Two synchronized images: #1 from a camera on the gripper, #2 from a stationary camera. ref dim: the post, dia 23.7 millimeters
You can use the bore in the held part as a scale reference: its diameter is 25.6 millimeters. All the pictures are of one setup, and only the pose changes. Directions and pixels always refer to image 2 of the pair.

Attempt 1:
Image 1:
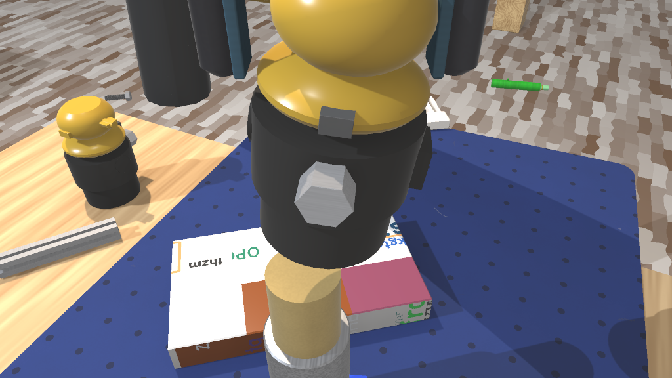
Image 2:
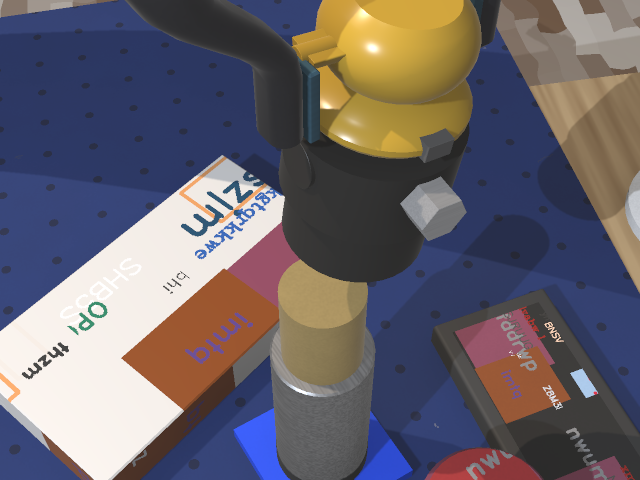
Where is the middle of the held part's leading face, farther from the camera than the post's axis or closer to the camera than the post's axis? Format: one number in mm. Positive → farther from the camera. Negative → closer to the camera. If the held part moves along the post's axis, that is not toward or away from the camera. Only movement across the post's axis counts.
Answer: 2.4

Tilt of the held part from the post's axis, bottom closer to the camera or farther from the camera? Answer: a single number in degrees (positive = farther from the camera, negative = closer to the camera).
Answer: -2

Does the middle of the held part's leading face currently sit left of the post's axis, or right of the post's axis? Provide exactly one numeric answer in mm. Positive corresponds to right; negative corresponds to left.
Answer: 7.2
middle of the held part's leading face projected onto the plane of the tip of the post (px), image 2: [350, 283]
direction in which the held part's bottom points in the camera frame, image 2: [-0.13, 0.64, 0.76]
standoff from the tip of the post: 24.2 mm

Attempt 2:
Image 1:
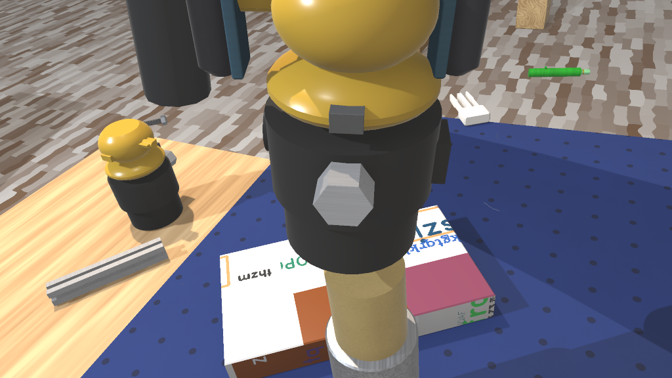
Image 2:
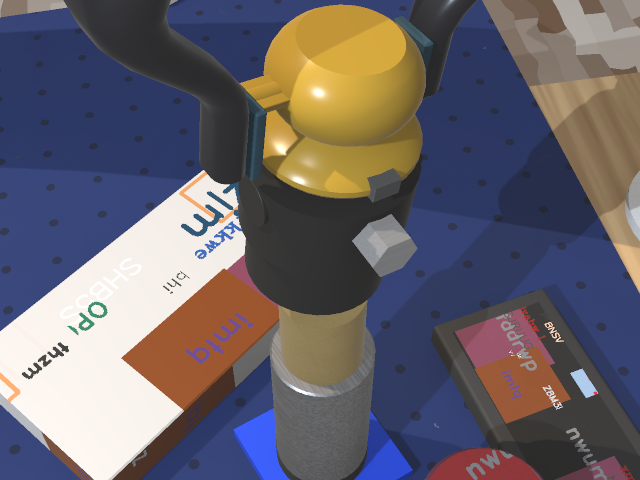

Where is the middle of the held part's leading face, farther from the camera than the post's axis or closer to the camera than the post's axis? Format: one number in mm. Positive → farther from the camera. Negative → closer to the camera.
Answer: -1.4

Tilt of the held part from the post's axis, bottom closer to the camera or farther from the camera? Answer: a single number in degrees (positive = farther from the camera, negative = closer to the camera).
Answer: -2

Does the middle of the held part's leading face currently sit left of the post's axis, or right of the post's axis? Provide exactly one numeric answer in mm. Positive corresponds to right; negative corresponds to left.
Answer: -2.0
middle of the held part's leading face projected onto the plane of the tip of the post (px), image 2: [315, 295]
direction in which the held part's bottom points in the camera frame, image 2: [-0.11, 0.64, 0.76]
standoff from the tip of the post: 15.9 mm

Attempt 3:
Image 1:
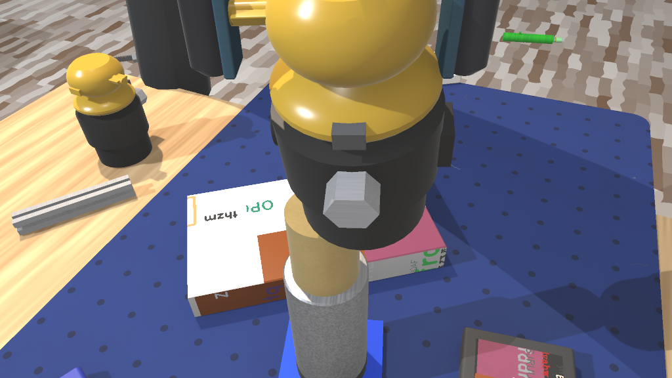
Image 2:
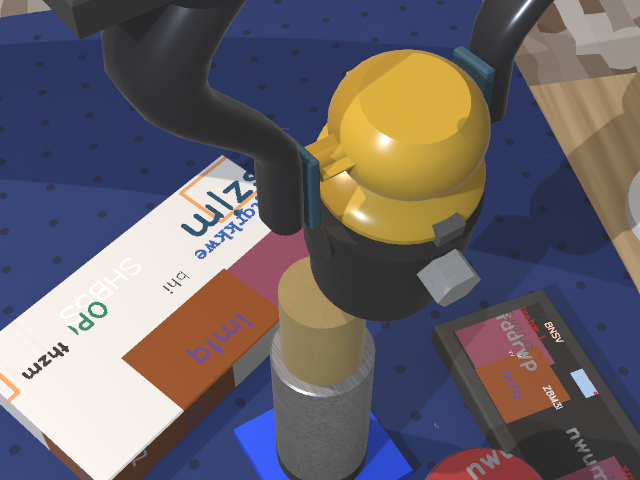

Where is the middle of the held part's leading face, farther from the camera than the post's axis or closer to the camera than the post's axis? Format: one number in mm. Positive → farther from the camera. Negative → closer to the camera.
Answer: 3.0

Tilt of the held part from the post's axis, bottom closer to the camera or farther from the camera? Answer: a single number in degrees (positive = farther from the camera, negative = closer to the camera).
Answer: 10

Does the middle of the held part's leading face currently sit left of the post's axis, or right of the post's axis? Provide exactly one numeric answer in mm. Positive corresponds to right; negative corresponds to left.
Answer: 13.9
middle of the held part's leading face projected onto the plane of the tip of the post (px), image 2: [376, 283]
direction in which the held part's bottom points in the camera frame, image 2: [-0.05, 0.47, 0.88]
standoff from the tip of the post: 10.8 mm

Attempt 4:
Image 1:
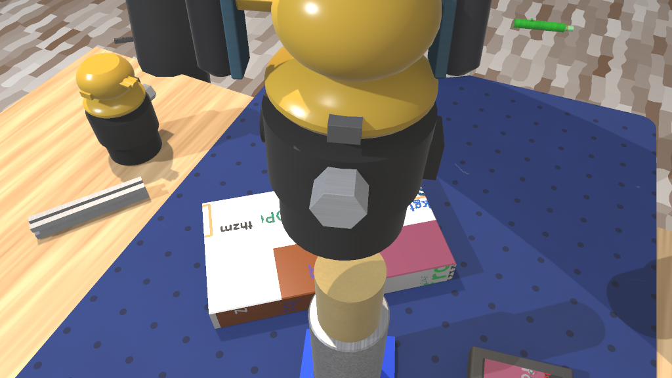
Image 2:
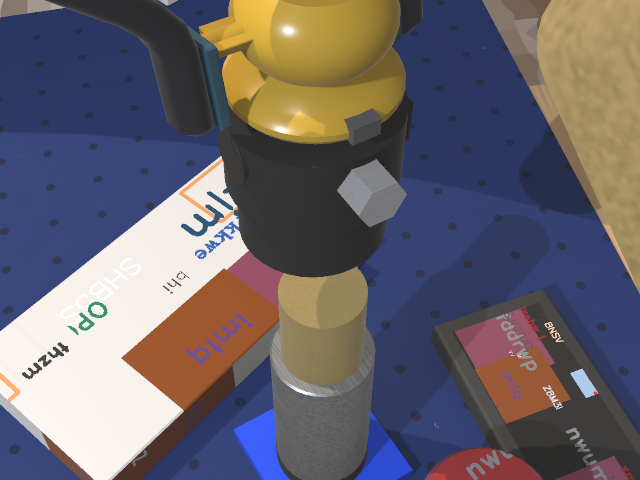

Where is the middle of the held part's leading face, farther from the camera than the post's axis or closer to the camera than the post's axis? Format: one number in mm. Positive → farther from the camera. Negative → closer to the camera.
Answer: -0.9

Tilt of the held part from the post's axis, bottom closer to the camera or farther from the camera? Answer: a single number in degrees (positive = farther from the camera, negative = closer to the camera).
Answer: -3

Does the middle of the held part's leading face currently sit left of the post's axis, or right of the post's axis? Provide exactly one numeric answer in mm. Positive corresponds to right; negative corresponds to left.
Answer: -2.6
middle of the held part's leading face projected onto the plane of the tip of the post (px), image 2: [312, 293]
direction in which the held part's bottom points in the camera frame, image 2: [-0.01, 0.66, 0.75]
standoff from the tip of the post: 30.0 mm

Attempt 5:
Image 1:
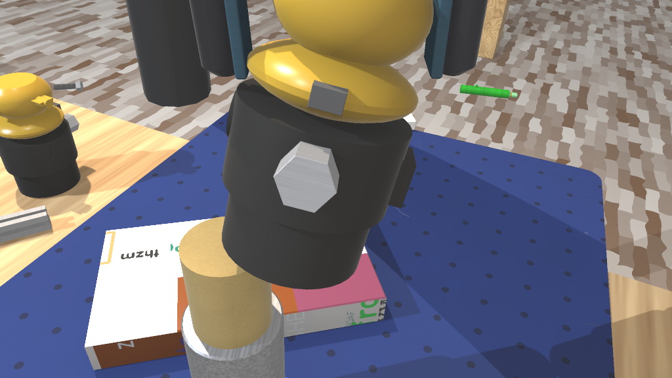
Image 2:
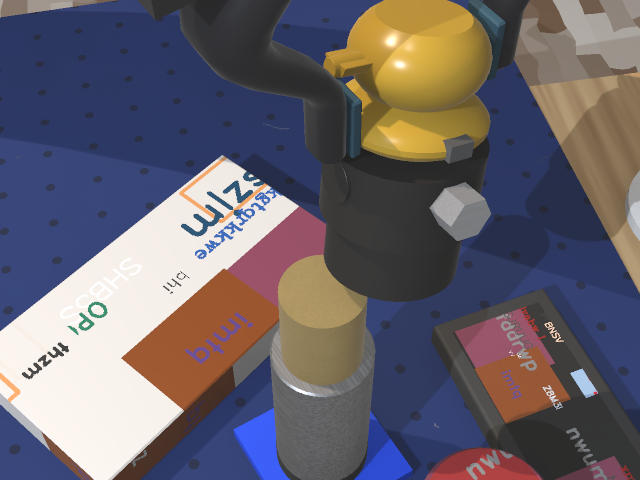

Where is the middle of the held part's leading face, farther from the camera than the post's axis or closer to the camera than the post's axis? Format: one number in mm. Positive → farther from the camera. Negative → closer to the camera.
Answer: 7.6

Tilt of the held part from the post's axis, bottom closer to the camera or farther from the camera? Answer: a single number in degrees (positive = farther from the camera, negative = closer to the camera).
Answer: -15

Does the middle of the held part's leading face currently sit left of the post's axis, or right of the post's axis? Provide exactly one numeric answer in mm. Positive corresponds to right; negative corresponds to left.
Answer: 17.1
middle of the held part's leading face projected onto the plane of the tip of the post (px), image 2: [388, 270]
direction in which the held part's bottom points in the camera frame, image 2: [-0.07, 0.80, 0.60]
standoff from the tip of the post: 5.1 mm

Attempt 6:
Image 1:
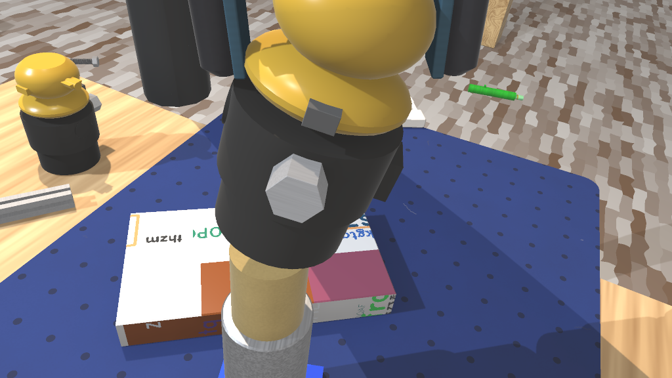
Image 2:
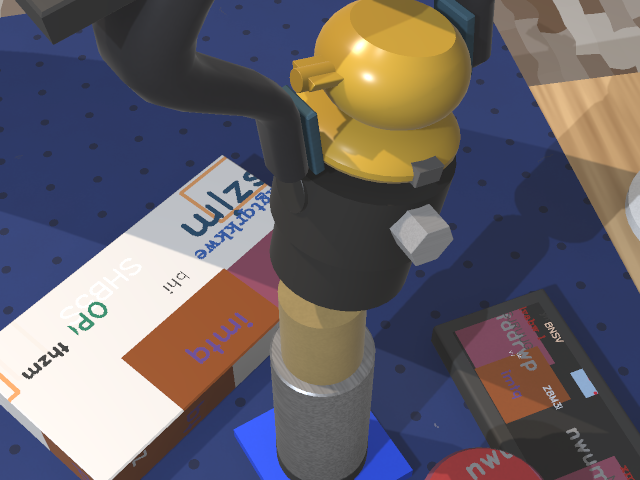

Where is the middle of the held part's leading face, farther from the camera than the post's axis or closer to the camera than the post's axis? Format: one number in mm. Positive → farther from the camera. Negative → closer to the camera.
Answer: -0.8

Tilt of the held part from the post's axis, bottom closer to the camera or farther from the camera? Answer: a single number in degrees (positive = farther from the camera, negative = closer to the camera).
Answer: -7

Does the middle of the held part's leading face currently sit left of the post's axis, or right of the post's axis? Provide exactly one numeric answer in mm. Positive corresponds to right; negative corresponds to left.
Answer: 3.9
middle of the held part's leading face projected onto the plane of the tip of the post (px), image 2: [337, 293]
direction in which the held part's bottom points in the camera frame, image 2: [-0.18, 0.70, 0.69]
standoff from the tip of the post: 15.0 mm
